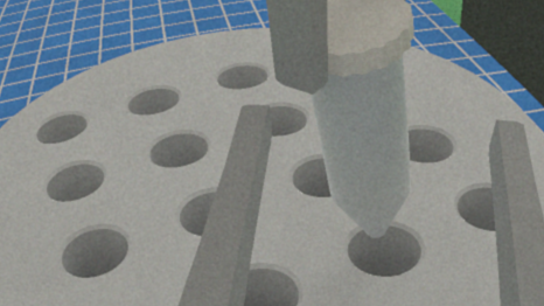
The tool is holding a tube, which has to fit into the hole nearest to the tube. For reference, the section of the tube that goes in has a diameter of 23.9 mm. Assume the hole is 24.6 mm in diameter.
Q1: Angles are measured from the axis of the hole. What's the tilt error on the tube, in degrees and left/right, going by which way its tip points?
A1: 5.7° right
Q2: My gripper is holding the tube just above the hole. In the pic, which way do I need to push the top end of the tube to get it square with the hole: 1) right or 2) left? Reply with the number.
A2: 1
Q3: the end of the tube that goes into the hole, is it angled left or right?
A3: right
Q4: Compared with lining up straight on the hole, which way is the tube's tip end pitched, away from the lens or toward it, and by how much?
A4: Away from the lens, 9.7°
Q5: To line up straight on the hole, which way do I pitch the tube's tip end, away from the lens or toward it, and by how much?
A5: Toward the lens, 9.7°
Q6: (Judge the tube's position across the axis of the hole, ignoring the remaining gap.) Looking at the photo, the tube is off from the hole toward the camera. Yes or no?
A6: Yes
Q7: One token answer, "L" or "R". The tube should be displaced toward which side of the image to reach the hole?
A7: R
